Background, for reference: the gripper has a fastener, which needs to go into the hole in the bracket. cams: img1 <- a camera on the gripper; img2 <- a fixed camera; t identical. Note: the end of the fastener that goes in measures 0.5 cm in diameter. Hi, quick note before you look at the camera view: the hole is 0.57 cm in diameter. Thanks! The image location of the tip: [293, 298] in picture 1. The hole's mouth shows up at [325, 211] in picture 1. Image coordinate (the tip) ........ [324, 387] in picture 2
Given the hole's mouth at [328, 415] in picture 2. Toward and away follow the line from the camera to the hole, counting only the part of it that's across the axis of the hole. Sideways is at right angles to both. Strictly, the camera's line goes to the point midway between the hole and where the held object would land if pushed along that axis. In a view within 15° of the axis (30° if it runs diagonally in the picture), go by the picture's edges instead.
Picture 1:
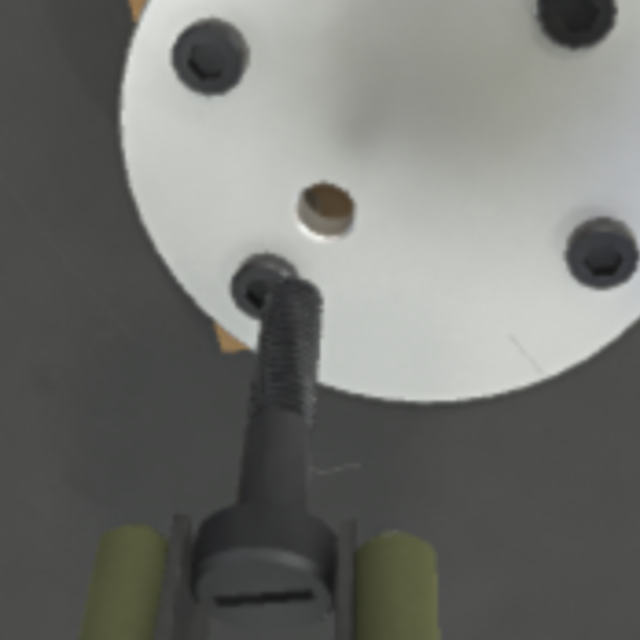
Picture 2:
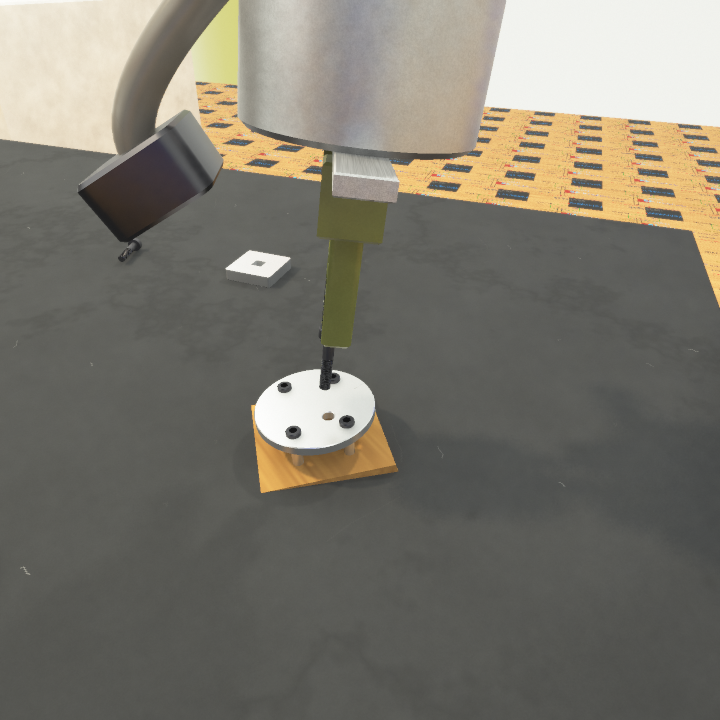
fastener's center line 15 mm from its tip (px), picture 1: [278, 435]
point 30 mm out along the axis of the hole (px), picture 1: [259, 398]
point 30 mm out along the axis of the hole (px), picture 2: [322, 361]
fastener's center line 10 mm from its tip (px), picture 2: [326, 367]
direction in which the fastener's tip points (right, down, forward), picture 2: [-0.12, 0.86, 0.49]
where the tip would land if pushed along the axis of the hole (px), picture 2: [327, 415]
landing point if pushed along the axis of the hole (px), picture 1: [325, 210]

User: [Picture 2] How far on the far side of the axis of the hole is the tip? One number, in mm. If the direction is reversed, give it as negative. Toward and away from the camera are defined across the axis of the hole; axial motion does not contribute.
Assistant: 0.0

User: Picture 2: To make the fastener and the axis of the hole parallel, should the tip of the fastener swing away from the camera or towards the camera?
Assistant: away

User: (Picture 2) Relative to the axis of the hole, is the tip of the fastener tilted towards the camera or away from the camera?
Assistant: towards

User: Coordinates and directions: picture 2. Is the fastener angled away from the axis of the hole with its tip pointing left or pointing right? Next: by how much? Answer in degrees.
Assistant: left, 11°

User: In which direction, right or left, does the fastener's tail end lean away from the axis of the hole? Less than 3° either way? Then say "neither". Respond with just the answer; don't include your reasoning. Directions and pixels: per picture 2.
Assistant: right
